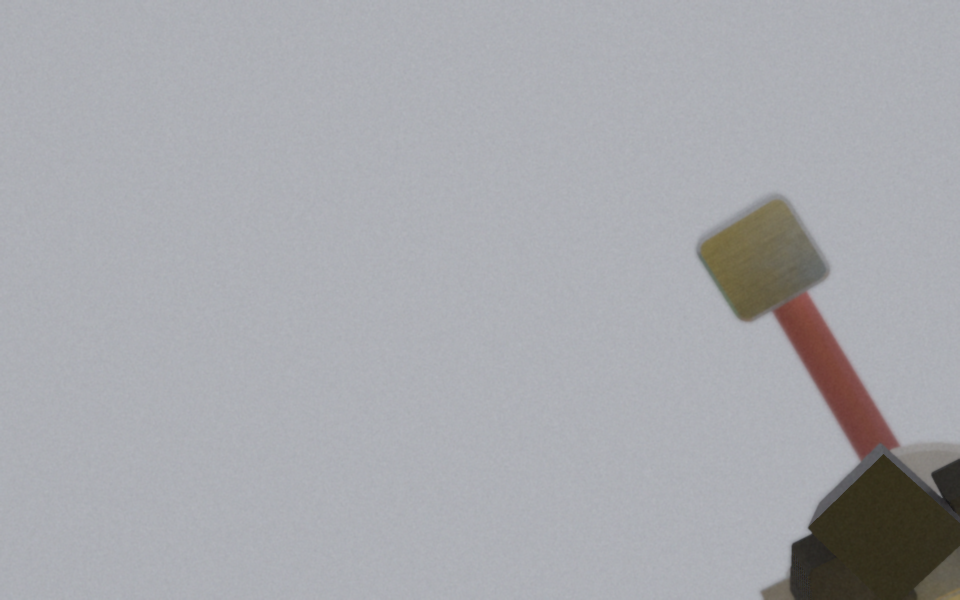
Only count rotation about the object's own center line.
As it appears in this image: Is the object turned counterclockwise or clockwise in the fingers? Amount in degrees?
16 degrees counterclockwise
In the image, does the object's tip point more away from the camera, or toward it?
toward
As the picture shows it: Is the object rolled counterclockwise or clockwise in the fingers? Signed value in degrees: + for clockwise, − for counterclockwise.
-16
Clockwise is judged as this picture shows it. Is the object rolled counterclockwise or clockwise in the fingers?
counterclockwise
